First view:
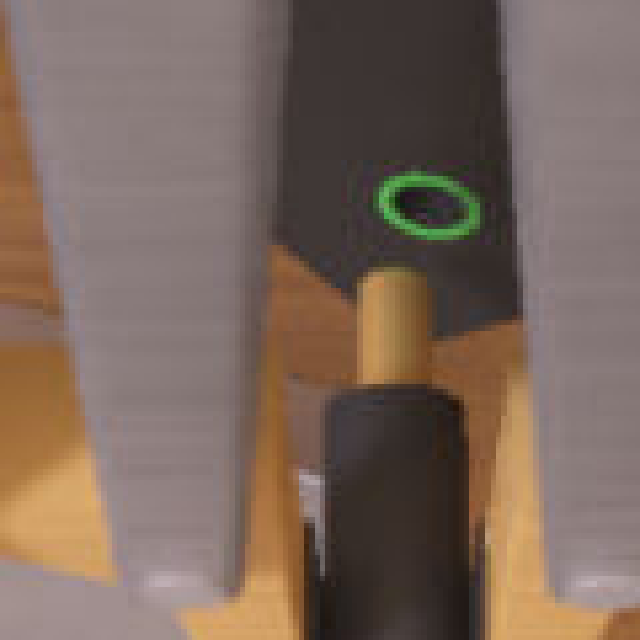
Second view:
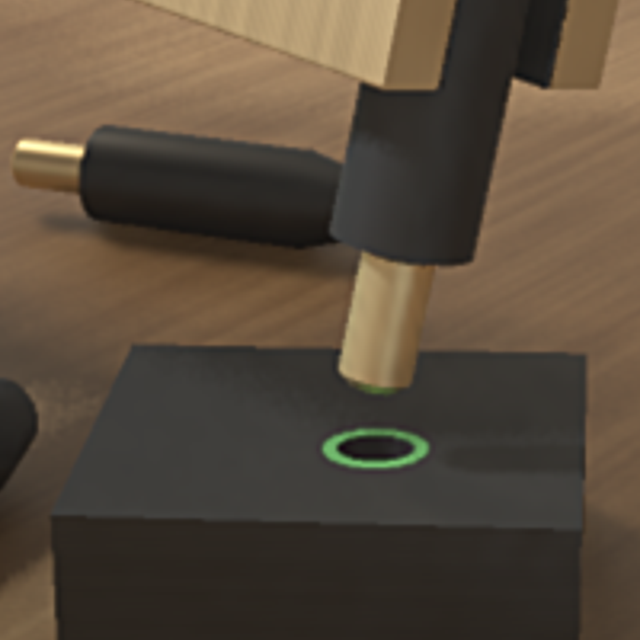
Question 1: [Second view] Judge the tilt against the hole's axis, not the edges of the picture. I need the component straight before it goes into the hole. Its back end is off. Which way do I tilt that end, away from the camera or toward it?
Toward the camera.
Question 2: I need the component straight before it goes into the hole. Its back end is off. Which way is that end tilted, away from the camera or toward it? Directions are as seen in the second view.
Away from the camera.
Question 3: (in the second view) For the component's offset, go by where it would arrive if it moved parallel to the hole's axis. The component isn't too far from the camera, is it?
No, it isn't.
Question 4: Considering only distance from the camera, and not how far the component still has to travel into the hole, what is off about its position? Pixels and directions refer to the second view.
It is too close to the camera
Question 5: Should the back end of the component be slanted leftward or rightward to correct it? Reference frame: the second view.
It should be slanted leftward.
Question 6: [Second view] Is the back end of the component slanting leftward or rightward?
It slants rightward.
